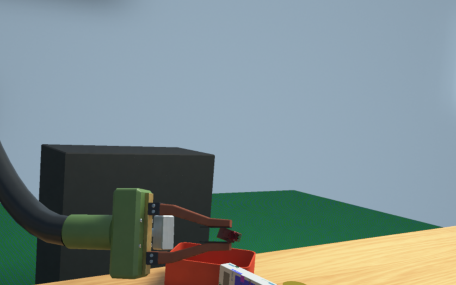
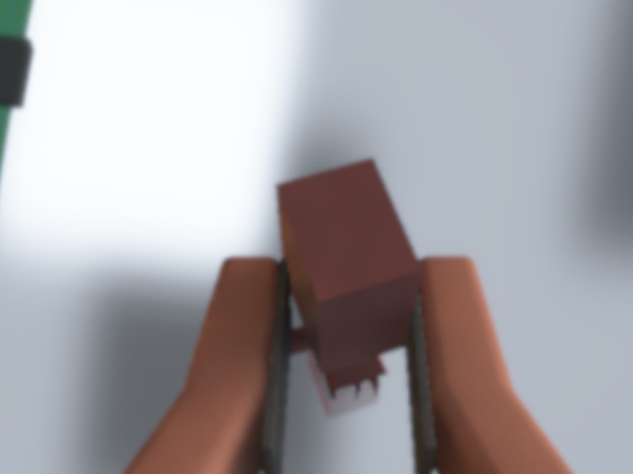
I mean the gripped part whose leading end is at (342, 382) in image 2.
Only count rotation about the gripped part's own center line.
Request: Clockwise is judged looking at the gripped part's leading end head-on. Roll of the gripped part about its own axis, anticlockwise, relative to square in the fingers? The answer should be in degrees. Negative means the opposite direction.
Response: -19
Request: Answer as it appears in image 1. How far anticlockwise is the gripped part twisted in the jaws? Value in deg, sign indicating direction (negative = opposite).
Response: -19
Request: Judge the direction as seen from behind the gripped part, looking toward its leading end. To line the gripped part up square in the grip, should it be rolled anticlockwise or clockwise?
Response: Clockwise
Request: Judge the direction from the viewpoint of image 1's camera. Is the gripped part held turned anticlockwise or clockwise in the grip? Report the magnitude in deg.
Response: Clockwise, 19°
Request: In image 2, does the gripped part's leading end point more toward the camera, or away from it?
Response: Away
